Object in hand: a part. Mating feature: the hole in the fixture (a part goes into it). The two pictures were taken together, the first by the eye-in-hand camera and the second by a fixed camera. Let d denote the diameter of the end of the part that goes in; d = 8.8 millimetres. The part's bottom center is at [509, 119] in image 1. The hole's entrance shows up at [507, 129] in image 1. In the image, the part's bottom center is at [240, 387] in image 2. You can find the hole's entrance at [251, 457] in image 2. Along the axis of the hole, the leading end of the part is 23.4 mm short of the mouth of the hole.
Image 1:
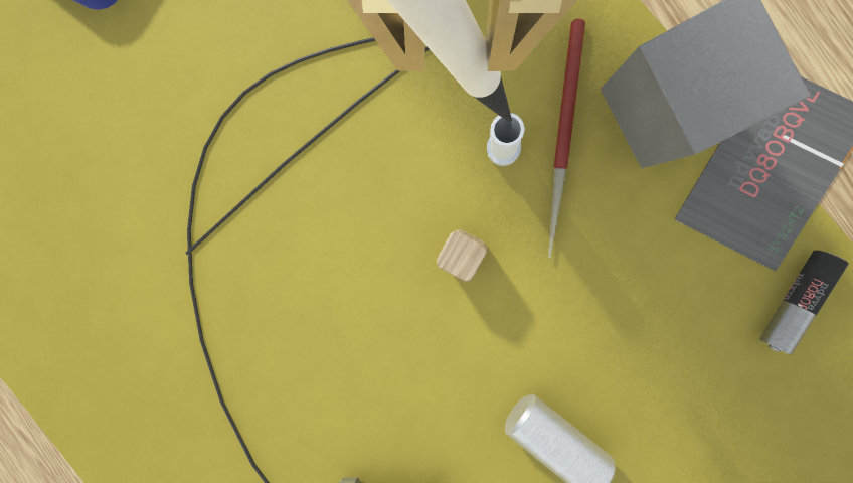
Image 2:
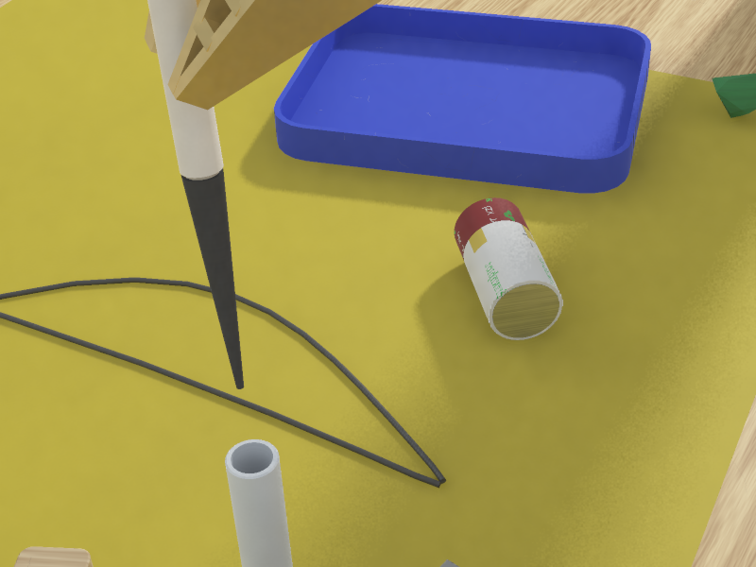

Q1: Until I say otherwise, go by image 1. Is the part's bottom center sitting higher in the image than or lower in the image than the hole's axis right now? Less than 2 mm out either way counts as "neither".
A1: neither
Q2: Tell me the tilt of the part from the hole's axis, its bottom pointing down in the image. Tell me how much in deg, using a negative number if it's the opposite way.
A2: 0.4
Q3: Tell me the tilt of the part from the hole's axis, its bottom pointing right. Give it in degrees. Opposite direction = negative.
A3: 8.7
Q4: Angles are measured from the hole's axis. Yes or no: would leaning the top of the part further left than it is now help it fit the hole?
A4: no
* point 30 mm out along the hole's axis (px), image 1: [510, 115]
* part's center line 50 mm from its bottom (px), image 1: [484, 82]
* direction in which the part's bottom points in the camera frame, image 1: [0.28, -0.06, 0.96]
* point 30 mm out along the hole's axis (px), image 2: [238, 365]
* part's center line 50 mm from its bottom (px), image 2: [205, 191]
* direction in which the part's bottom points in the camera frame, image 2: [0.09, 0.86, 0.50]
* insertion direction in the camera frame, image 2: [0.04, 0.78, 0.62]
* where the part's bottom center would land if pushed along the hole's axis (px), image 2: [250, 458]
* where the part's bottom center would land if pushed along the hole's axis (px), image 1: [507, 130]
